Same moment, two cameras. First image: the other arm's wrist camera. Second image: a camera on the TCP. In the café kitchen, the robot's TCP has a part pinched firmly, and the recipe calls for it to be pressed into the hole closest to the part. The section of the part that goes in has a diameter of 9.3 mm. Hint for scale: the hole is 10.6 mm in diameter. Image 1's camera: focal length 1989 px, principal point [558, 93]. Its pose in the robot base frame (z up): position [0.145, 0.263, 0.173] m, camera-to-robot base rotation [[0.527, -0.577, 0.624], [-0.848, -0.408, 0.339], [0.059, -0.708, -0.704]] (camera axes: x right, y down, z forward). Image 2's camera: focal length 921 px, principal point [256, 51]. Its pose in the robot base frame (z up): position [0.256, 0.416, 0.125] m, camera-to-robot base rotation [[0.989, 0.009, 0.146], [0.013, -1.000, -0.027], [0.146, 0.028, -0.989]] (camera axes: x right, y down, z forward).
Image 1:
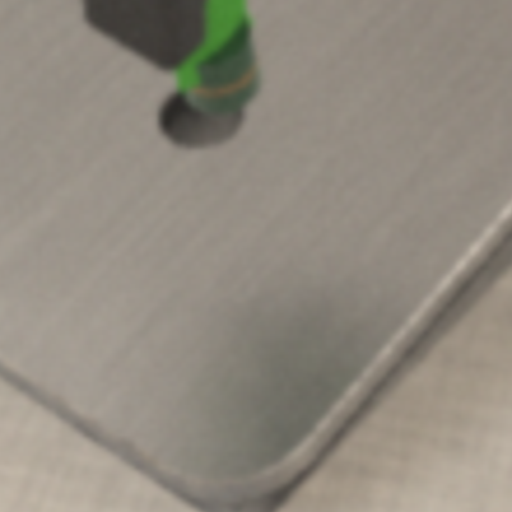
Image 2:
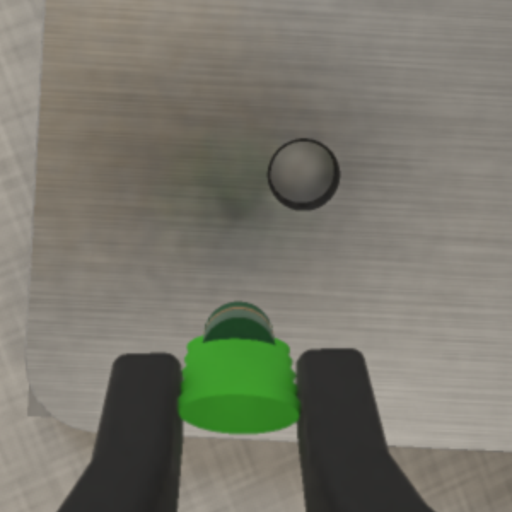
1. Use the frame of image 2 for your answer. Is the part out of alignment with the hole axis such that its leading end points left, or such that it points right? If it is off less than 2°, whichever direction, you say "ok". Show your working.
Leading end at [238, 336]
20 mm back along its center line: [238, 386]
If it were straight, that would be at [239, 397]
The difference has a component of 0.3 px left
At about 9.22 px/mm, that's 0.3 / 9.22 = 0.0 mm
Its tail end leans asin(0.0 / 20) = 0° that way
So: ok
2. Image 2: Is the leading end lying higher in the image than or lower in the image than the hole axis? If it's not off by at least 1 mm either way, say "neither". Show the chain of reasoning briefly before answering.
Leading end at [238, 336], hole at [303, 174]
Gap along the axis ≈ 27.5 mm
Pushed straight in, it lands at [237, 279]
Its miss has a component of 104.5 px down in the image
Scale that way ≈ 6.23 px/mm
Offset = 104.5 / 6.23 = 16.8 mm
So: Lower
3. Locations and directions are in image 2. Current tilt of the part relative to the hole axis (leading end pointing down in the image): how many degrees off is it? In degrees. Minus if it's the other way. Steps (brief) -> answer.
Leading end at [238, 336]
20 mm back along its center line: [238, 386]
If it were straight, that would be at [239, 397]
The difference has a component of 11.0 px up in the image
At about 9.14 px/mm, that's 11.0 / 9.14 = 1.2 mm
Its tail end leans asin(1.2 / 20) = 3° that way, so its leading end points down in the image
So: 3
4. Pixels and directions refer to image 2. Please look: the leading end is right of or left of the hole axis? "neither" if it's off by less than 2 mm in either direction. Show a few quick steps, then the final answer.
Leading end at [238, 336], hole at [303, 174]
Gap along the axis ≈ 27.5 mm
Pushed straight in, it lands at [237, 279]
Its miss has a component of 66.3 px left
Scale that way ≈ 6.25 px/mm
Offset = 66.3 / 6.25 = 10.6 mm
So: Left
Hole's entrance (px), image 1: [201, 114]
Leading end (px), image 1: [224, 85]
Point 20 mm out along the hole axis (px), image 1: [178, 15]
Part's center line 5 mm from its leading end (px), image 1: [216, 57]
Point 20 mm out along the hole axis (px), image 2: [314, 197]
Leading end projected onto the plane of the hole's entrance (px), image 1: [254, 222]
